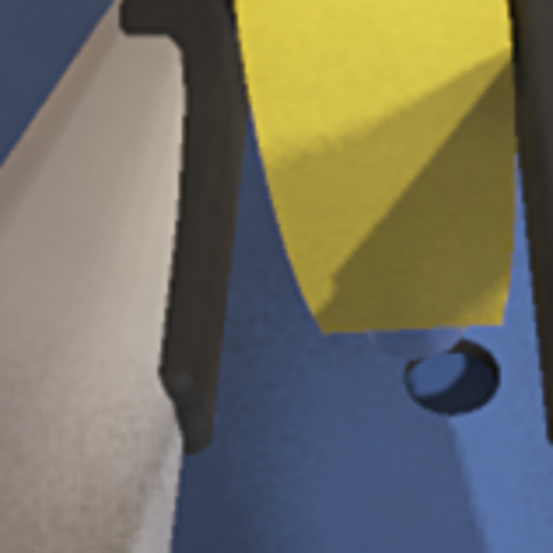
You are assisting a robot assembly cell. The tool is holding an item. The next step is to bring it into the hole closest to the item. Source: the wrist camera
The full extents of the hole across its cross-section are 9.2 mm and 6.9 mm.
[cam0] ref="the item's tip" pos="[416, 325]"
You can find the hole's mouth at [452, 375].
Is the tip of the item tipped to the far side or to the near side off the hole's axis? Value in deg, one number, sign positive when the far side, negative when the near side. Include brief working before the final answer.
Tip at [416, 325]
30 mm back along its center line: [384, 61]
If it were straight, that would be at [426, 118]
The difference has a component of 56.9 px to the far side
At about 12.48 px/mm, that's 56.9 / 12.48 = 4.6 mm
Its rear end leans asin(4.6 / 30) = 9° that way, so its tip points to the near side
=> -9
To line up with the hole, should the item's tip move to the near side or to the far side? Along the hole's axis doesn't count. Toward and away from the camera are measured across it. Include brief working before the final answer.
Tip at [416, 325], hole at [452, 375]
Gap along the axis ≈ 14.7 mm
Pushed straight in, it lands at [412, 399]
Its miss has a component of 29.0 px to the near side
Scale that way ≈ 11.58 px/mm
Offset = 29.0 / 11.58 = 2.5 mm
=> Far side
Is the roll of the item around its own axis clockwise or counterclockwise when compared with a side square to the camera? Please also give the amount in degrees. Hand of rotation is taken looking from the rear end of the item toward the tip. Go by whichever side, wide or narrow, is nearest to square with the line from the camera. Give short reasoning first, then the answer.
Across its tip, its midline runs from [369, 328] to [463, 323]
Square to the camera, that would run from [369, 332] to [463, 319]
So it's rolled about 5° clockwise
=> Clockwise, 5°
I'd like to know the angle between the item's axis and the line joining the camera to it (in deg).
34°
